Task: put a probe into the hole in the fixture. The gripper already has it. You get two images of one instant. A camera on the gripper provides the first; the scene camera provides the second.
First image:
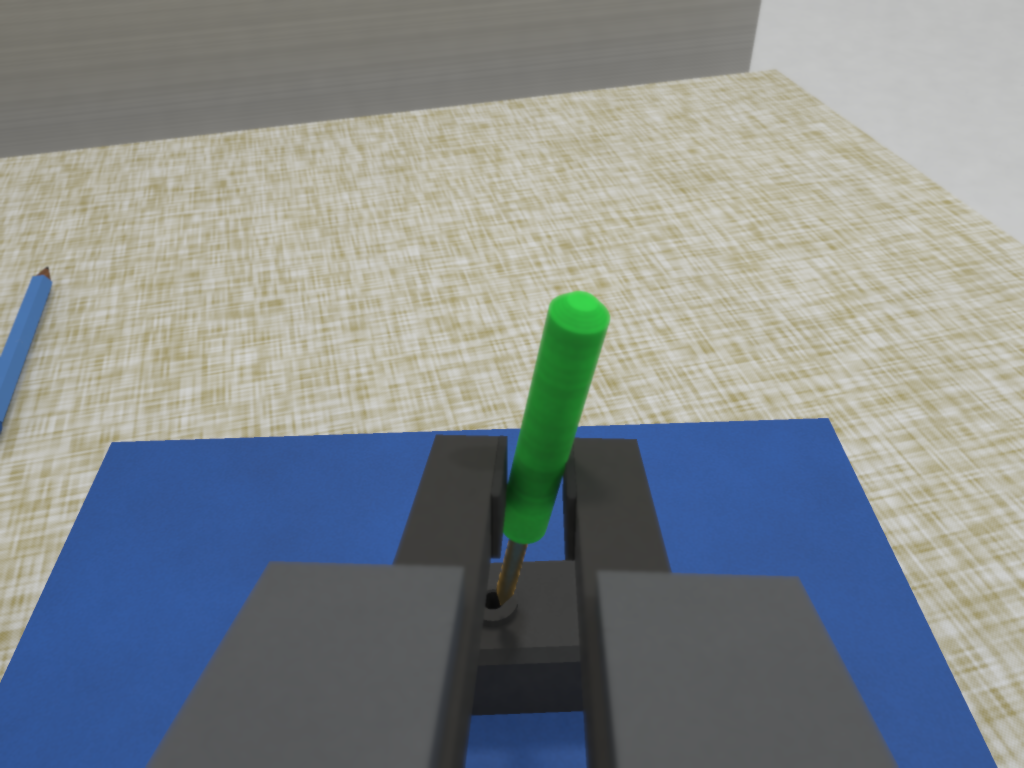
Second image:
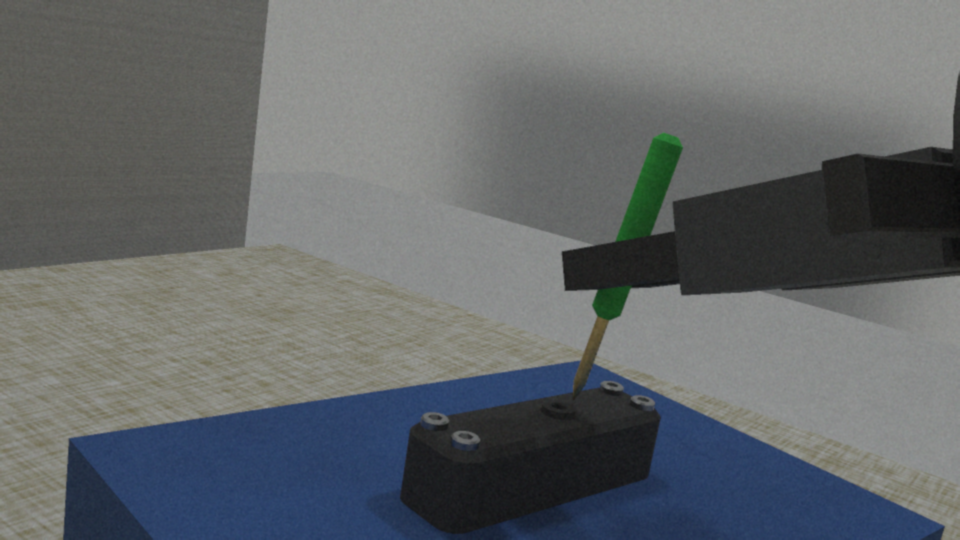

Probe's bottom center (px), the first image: (501, 604)
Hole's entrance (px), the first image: (493, 599)
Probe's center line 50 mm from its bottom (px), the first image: (551, 416)
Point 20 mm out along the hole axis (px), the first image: (490, 529)
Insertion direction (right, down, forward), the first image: [0.01, 0.76, 0.65]
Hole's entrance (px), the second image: (559, 406)
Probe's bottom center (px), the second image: (573, 400)
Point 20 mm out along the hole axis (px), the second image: (572, 332)
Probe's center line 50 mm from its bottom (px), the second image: (641, 215)
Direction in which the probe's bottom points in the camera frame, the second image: [-0.32, 0.93, 0.18]
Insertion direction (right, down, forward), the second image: [-0.15, 0.96, 0.23]
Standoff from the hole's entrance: 2.6 mm
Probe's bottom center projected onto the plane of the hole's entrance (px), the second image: (571, 409)
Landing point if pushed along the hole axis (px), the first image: (501, 612)

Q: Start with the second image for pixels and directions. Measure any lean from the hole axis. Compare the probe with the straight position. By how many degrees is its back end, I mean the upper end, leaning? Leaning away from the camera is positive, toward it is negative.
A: +4°

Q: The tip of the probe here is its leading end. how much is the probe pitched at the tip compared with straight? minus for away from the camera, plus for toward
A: +4°

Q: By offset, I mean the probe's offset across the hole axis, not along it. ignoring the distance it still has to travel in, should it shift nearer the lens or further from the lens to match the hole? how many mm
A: further from the lens, 0.7 mm

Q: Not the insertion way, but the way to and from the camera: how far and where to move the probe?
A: 0.7 mm farther from the camera

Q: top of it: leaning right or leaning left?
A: right

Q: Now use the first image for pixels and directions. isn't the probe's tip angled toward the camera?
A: no

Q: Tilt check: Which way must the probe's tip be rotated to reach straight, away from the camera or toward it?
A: The tip must be rotated 5° toward the camera.
